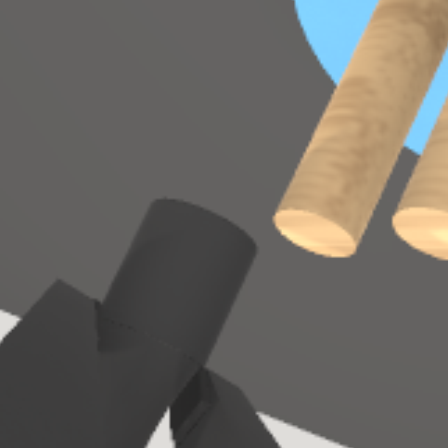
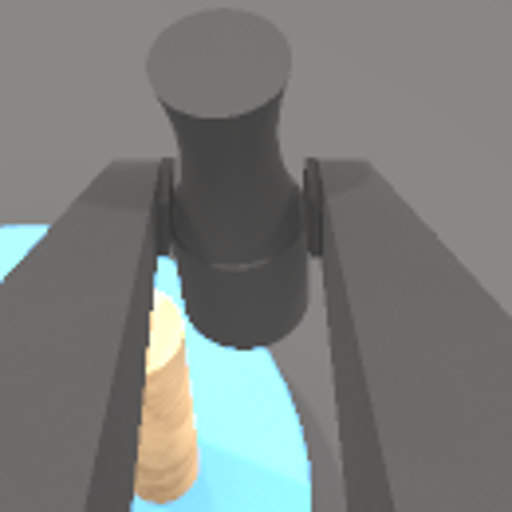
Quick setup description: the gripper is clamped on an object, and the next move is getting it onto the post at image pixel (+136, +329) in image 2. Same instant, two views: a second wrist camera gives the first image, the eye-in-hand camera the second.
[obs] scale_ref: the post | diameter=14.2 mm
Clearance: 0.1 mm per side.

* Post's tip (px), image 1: (314, 233)
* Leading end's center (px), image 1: (204, 227)
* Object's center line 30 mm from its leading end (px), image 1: (123, 398)
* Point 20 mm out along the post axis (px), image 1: (264, 339)
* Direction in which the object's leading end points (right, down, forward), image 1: [0.42, -0.89, 0.17]
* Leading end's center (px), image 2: (246, 293)
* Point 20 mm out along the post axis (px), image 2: (124, 265)
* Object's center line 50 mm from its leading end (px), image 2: (219, 66)
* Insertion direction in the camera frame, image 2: [0.02, 0.64, 0.77]
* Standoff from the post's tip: 8.6 mm
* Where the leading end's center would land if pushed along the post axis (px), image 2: (246, 319)
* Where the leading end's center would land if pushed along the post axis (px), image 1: (226, 182)
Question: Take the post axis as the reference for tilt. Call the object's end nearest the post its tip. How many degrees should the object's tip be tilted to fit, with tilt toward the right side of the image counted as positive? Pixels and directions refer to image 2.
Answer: -2°
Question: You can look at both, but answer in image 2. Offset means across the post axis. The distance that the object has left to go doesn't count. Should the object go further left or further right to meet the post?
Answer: left
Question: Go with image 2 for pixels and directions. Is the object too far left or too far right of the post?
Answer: right
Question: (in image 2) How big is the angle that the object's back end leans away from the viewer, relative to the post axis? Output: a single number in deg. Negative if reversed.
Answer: 5
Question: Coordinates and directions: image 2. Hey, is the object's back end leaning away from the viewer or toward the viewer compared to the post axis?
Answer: Away
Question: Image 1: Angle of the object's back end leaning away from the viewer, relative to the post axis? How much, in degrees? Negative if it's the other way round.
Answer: 5
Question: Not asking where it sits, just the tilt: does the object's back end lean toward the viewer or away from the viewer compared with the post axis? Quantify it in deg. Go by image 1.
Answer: Away, 5°
